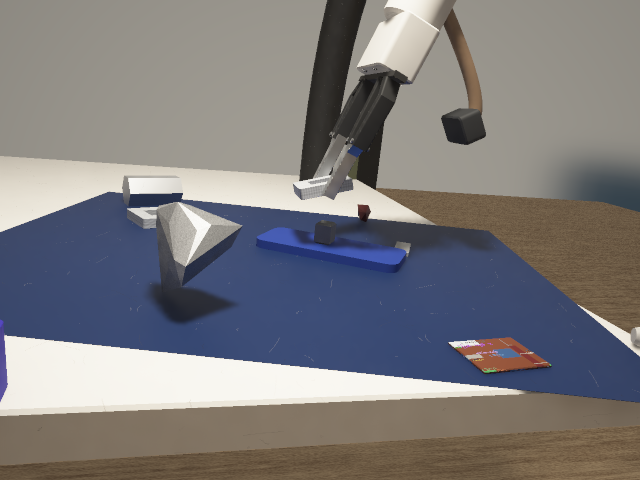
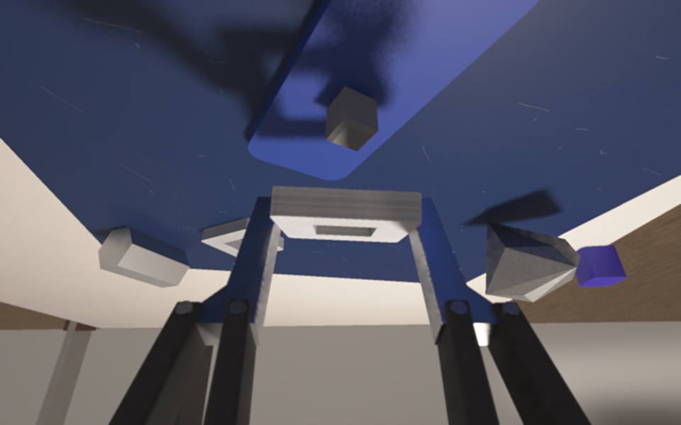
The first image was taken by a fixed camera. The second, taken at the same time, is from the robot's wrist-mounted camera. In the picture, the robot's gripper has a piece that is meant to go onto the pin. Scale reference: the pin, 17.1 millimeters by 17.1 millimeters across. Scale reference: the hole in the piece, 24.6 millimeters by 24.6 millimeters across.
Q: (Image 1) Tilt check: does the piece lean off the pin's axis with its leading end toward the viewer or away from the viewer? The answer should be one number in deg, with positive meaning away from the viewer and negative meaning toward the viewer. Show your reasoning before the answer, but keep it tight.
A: If it were straight, the piece would be seen about 81° from end-on
It's seen about 80° from end-on
Its back end leans 81 - 80 = 1° toward the viewer, so its leading end points away from the viewer
=> +1

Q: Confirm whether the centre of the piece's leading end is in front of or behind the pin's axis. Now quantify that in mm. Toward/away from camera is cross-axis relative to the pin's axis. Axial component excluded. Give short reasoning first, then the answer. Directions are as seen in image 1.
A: Image 1: leading end at [323, 191], pin at [326, 222]
Image 2: leading end at [345, 205], pin at [352, 138]
Let g be the gap along the axis, d the offset away from image 1's camera, and s the offset to the right in image 1
s ≈ -6.4 mm
In image 1 it looks 30.6 mm out along the axis: 0.97 g + 0.22 d = 30.6
In image 2 it looks -3.7 mm across the axis (right is positive): -0.96 d + 0.28 s = -3.7
Solving: g = 31.1 mm, d = 2.0 mm
=> behind, 2.0 mm

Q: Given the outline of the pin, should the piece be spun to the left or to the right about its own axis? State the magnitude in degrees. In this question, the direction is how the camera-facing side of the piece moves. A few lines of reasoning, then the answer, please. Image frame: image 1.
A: Across its leading end, its midline runs from [297, 196] to [348, 186]
Matched to the pin, that would run from [299, 194] to [347, 188]
So it's rolled about 30° to the right
=> left, 30 degrees

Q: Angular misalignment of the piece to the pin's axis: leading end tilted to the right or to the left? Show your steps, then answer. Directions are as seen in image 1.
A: Leading end at [323, 191]
10 mm back along its center line: [321, 181]
If it were straight, that would be at [324, 181]
The difference has a component of 2.6 px to the left
At about 0.99 px/mm, that's 2.6 / 0.99 = 2.6 mm
Its back end leans asin(2.6 / 10) = 15° that way, so its leading end points to the right
=> right
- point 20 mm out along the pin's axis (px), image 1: [328, 202]
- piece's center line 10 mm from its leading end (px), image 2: [344, 229]
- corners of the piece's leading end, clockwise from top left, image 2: [271, 185], [422, 191], [397, 220], [290, 215]
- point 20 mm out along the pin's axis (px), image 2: [353, 176]
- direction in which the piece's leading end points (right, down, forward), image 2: [0.04, -0.98, 0.21]
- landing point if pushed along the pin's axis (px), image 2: [344, 146]
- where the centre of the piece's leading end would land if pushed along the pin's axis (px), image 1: [320, 221]
